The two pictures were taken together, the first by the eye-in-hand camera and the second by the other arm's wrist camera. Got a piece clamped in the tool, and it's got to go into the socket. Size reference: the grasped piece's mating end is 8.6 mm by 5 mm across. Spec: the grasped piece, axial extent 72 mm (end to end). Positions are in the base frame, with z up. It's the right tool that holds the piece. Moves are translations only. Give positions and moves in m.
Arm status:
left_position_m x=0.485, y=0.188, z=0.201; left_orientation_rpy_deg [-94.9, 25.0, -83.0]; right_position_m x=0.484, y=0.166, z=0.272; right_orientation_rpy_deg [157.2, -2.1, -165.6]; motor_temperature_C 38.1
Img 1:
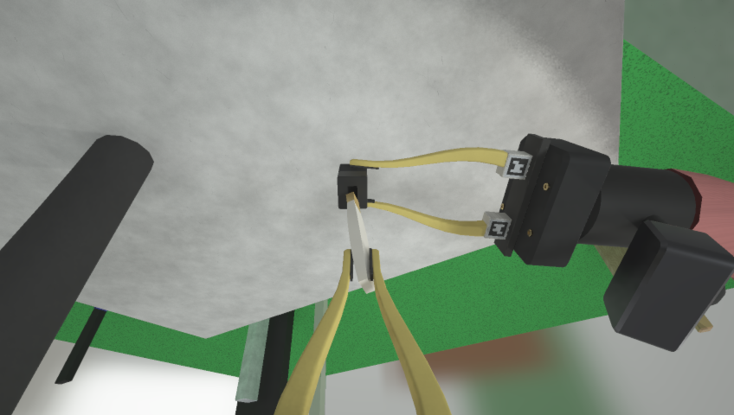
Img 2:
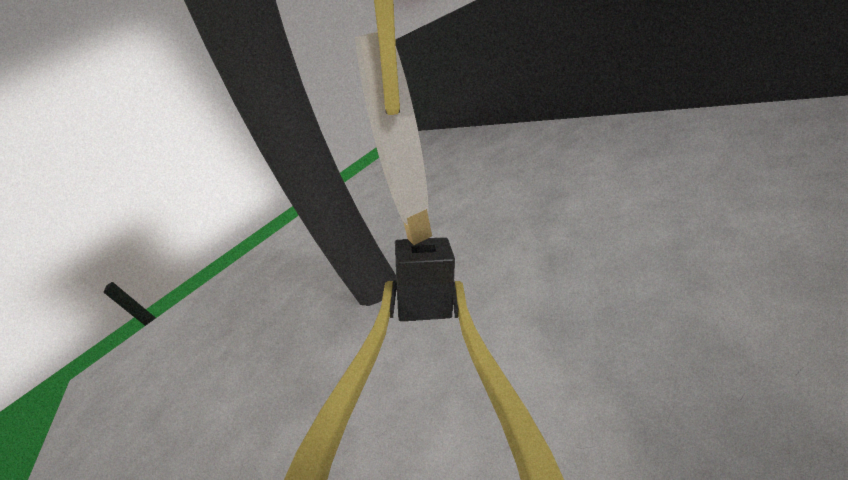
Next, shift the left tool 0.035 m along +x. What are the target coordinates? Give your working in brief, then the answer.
Now at x=0.485, y=0.188, z=0.201
Move by x=0.035, y=0.000, z=0.000
x: 0.485 + 0.035 = 0.520
y: 0.188 + 0.000 = 0.188
z: 0.201 + 0.000 = 0.201
Final answer: x=0.520, y=0.188, z=0.201
